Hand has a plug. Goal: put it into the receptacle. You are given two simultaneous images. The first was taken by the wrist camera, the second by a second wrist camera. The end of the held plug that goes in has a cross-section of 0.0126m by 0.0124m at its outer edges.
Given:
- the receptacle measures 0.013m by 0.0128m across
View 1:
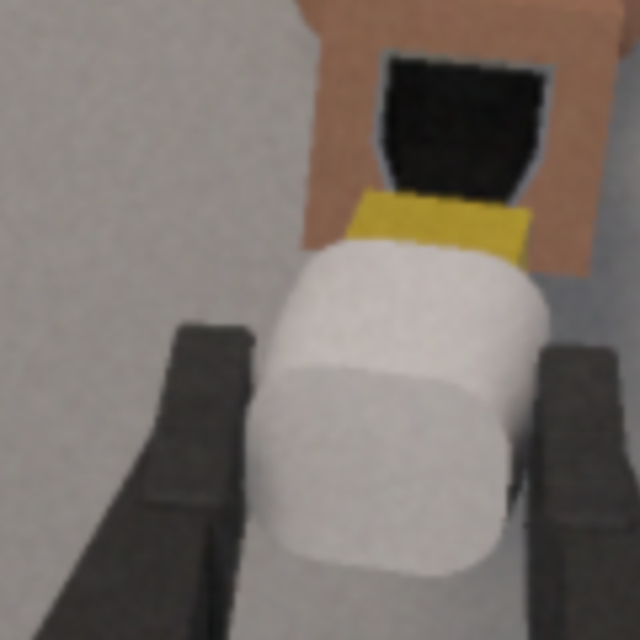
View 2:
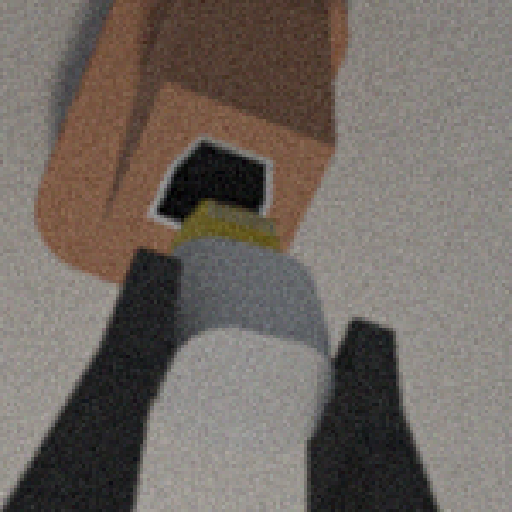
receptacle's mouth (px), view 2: [217, 192]
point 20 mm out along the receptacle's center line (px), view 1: [457, 247]
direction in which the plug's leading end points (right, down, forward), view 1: [0.14, -0.33, 0.93]
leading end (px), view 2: [222, 251]
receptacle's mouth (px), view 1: [459, 134]
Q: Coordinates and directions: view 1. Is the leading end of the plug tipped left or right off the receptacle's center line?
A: right
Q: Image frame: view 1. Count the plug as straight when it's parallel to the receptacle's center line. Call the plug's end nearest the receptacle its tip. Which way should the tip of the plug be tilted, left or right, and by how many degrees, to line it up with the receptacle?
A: Left, 8.4 degrees
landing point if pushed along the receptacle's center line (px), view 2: [228, 179]
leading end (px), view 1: [444, 272]
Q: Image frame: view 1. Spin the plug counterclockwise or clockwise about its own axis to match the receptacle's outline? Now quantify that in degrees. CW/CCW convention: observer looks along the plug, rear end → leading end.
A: clockwise, 2.4°
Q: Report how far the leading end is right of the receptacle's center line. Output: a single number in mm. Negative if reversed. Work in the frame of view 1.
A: -1.0
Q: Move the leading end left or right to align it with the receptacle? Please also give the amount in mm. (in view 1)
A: right, 1.0 mm
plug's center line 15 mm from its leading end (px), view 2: [234, 321]
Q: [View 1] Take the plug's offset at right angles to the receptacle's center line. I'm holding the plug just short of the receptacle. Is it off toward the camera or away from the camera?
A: It's off away from the camera.
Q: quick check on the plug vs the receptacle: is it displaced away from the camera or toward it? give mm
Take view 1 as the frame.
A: away from the camera, 2.2 mm
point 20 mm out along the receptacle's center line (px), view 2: [208, 265]
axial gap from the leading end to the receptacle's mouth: 19.8 mm
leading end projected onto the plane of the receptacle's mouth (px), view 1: [447, 158]
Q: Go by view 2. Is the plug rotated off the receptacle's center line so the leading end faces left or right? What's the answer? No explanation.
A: left
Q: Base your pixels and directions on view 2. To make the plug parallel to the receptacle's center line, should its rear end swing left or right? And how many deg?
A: left, 8.1°
